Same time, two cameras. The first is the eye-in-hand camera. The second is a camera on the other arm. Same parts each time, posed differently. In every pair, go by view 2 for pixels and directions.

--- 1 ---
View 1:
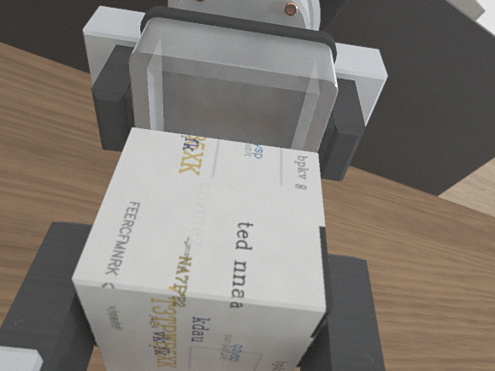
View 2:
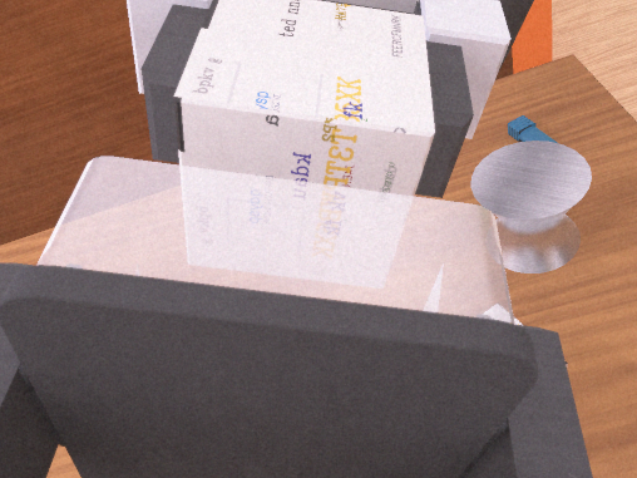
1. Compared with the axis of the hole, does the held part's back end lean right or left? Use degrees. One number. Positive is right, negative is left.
0
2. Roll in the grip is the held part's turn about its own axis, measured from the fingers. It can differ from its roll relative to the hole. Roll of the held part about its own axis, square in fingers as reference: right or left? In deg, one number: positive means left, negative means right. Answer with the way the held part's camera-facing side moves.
0
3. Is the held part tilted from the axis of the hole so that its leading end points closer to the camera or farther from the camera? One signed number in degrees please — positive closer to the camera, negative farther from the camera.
0

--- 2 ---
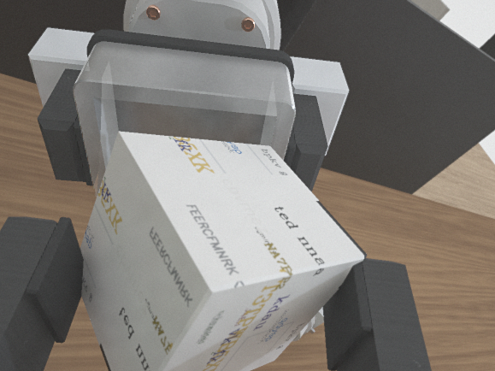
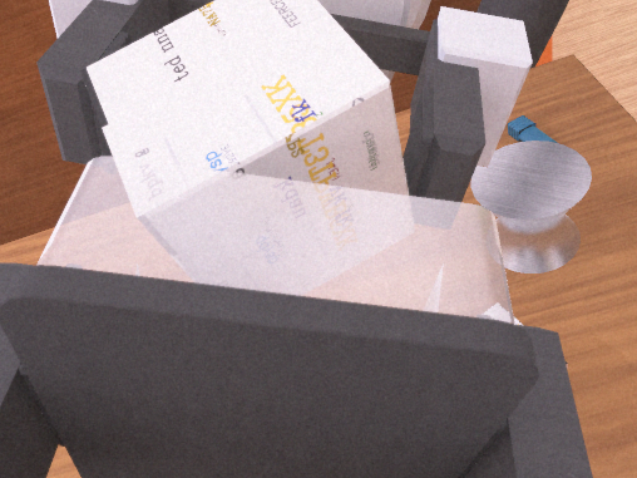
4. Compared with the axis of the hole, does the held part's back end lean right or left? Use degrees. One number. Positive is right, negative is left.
-30
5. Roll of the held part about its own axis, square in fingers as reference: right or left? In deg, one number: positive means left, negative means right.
22
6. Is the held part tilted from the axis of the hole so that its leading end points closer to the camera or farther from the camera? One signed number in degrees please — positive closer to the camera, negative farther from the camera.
0

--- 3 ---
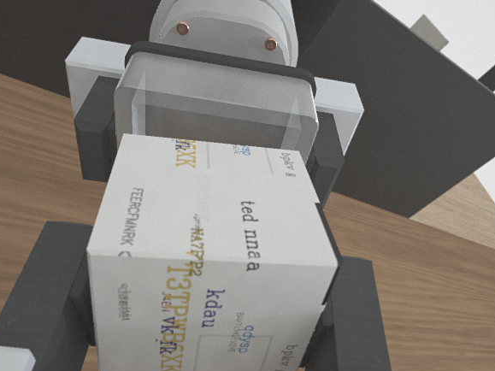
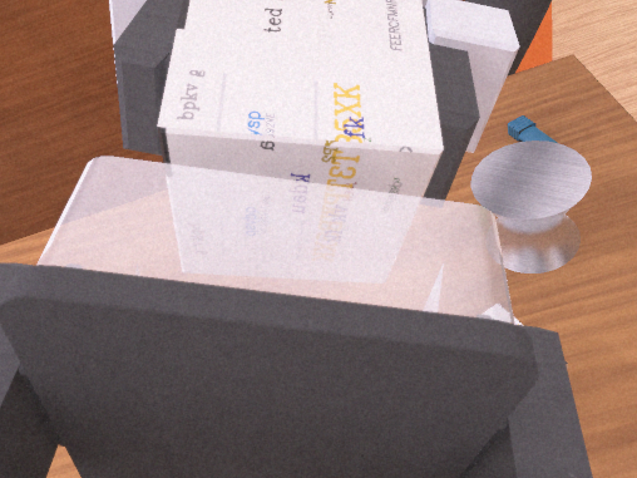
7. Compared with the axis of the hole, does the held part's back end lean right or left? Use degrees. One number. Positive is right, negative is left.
-5
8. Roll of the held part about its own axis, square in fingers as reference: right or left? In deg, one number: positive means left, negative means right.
1
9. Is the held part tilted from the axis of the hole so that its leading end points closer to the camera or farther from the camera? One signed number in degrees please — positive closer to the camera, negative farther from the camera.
-9

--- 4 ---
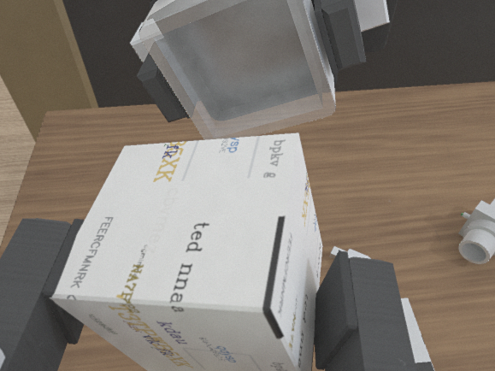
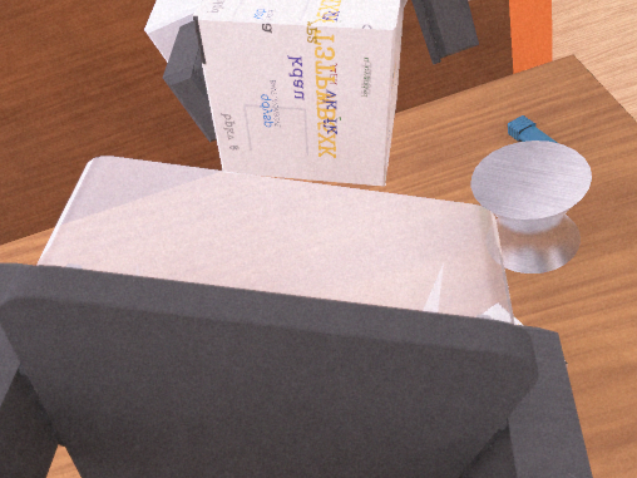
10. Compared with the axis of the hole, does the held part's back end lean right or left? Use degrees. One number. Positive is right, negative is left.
6
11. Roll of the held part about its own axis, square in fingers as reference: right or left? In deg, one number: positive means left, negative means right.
-22
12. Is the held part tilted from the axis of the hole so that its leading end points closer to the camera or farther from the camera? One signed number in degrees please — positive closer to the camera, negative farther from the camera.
0
